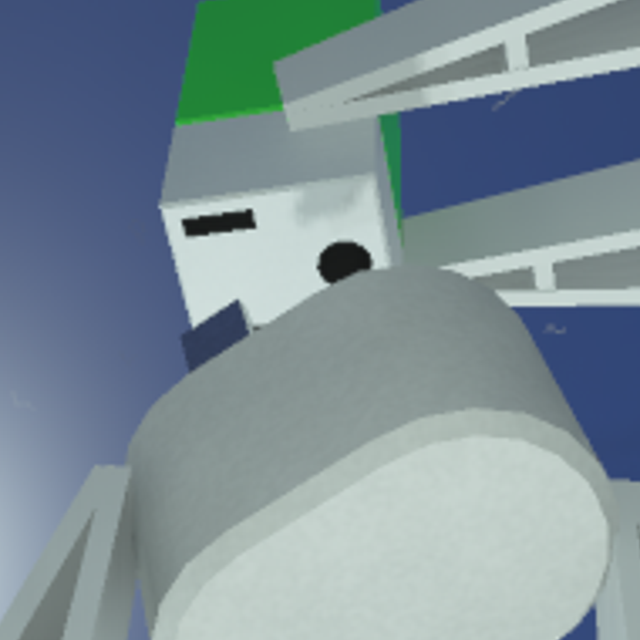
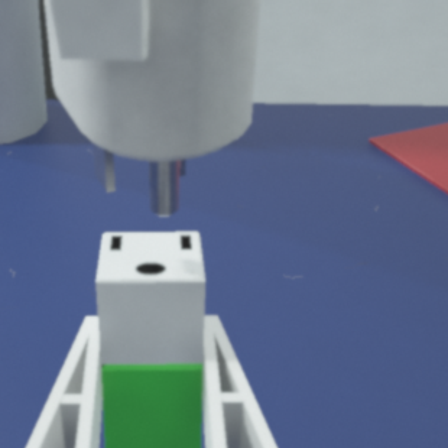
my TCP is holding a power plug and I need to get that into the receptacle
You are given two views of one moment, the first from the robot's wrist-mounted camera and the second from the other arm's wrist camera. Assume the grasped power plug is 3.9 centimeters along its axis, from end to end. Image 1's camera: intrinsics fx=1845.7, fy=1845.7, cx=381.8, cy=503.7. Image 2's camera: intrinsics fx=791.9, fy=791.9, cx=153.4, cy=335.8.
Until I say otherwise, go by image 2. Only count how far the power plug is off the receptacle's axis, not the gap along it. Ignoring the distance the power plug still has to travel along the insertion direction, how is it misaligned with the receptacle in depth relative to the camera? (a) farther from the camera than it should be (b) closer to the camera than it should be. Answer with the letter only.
b
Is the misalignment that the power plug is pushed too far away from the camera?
No
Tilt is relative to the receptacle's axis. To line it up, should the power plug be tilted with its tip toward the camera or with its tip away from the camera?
Tilt it 12° with its tip toward the camera.
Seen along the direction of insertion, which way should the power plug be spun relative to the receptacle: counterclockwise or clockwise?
It should be spun clockwise.
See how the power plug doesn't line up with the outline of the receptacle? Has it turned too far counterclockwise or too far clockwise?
counterclockwise
